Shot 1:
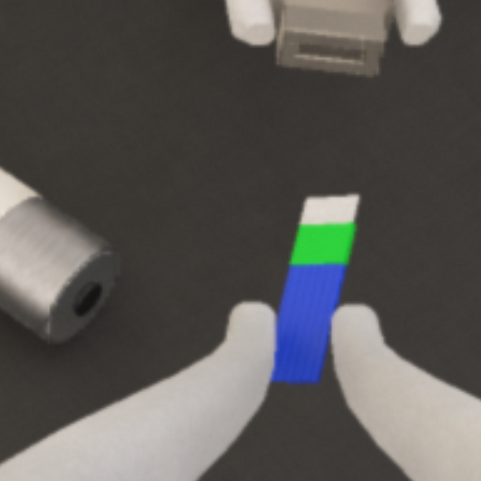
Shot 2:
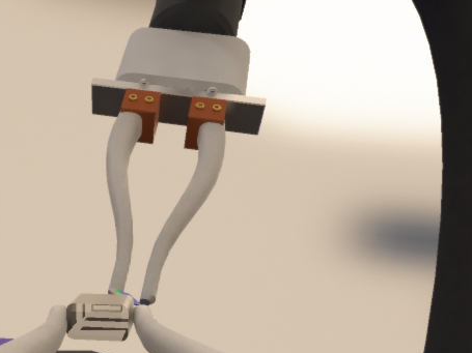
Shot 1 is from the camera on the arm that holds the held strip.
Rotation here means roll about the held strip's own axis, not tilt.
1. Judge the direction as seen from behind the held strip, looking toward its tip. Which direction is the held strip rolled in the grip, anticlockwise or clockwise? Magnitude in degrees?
30° anticlockwise
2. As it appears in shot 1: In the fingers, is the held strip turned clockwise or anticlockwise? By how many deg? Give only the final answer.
30° anticlockwise
